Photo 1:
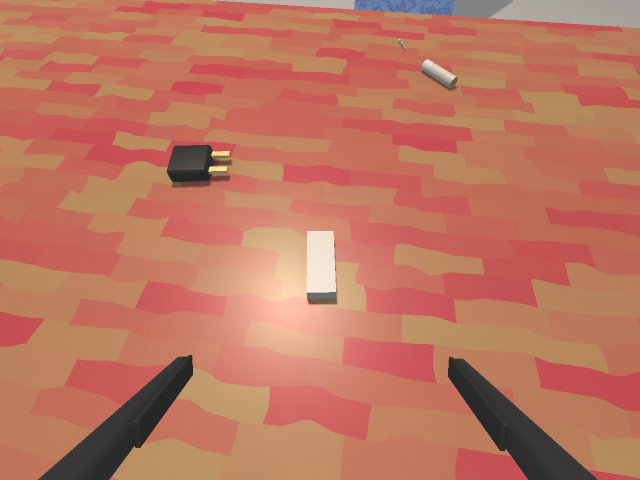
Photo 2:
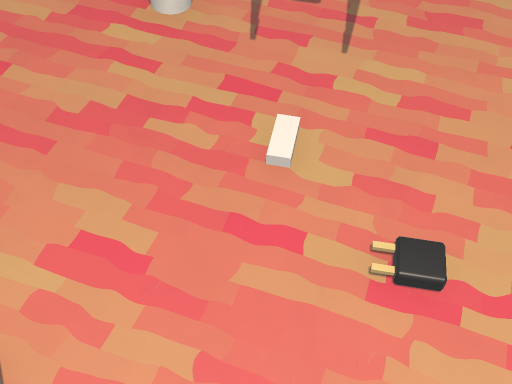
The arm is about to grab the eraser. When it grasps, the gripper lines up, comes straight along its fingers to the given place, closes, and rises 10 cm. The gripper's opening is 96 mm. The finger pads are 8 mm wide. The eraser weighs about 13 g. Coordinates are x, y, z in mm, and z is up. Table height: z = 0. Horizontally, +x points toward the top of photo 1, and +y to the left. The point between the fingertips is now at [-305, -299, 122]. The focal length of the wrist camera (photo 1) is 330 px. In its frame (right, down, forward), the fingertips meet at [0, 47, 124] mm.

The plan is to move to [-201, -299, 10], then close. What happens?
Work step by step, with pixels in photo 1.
Open fingertips: [262, 263] and [377, 264]
Their height above the table: 10 mm
Way in: clear.
The fingers overlap it by 7 mm from their tips.
Width at the pads: 22 mm
Once gripped, the pads press on it head-on.
Weight: about 13 g
Center of mass: [320, 263]
The pads can hold that.
Answer: It's held firmly, and lifts cleanly.
